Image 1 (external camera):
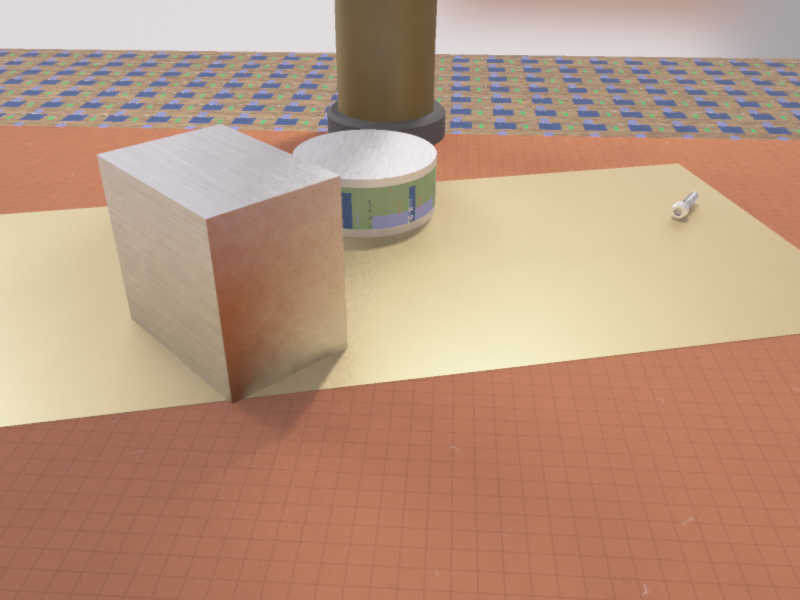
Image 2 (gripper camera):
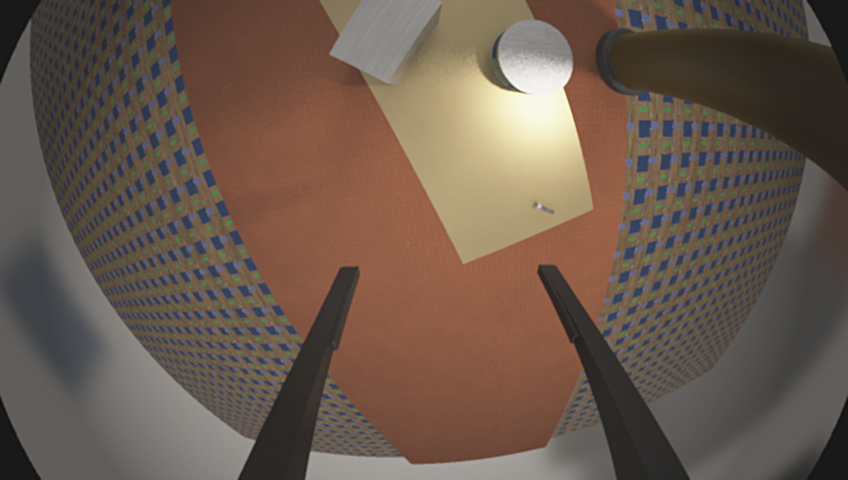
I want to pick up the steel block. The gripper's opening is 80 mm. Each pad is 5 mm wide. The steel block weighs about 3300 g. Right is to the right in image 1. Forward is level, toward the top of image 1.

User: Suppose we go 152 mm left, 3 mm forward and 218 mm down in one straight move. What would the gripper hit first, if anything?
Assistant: The steel block
